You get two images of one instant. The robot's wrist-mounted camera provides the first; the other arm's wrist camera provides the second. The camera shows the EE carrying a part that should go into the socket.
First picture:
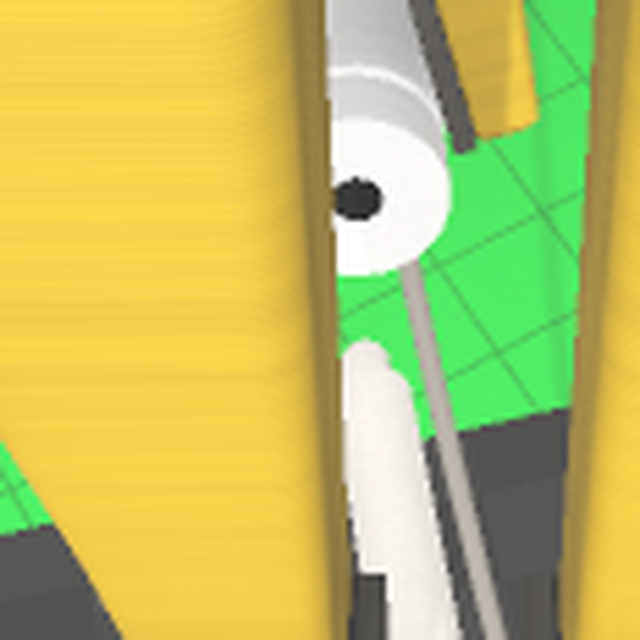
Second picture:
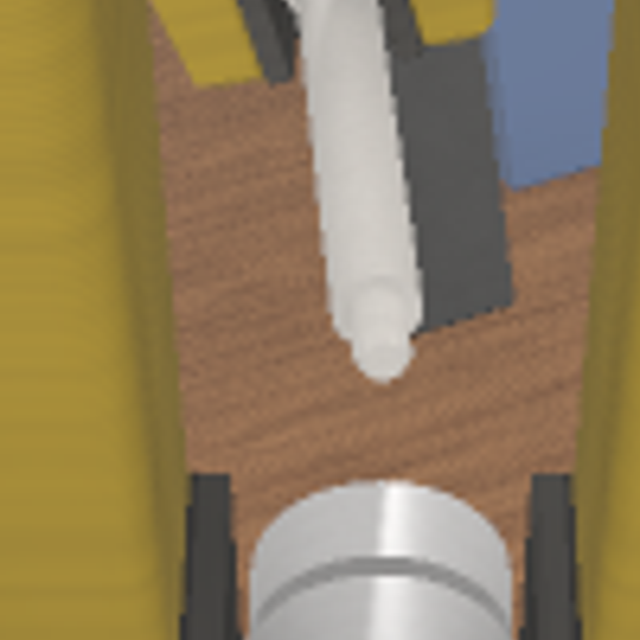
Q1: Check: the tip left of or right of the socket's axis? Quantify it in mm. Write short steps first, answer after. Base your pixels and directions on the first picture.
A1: Tip at [363, 356], socket at [357, 199]
Gap along the axis ≈ 20.3 mm
Pushed straight in, it lands at [355, 201]
Its miss has a component of 1.9 px left
Scale that way ≈ 11.46 px/mm
Offset = 1.9 / 11.46 = 0.2 mm
So: left, 0.2 mm
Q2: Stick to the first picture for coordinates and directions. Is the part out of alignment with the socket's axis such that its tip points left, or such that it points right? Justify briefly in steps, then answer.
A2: Tip at [363, 356]
30 mm back along its center line: [412, 619]
If it were straight, that would be at [378, 627]
The difference has a component of 34.3 px right
At about 13.62 px/mm, that's 34.3 / 13.62 = 2.5 mm
Its tail end leans asin(2.5 / 30) = 5° that way, so its tip points left
So: left
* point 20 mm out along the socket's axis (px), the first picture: [365, 352]
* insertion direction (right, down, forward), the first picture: [-0.07, -0.80, 0.60]
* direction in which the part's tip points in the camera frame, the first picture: [-0.15, -0.78, 0.61]
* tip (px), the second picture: [383, 362]
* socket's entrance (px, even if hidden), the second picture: [380, 576]
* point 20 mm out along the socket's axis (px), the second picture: [380, 363]
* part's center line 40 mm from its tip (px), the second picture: [339, 20]
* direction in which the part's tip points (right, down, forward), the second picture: [0.09, 0.78, -0.62]
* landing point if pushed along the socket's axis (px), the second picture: [383, 577]
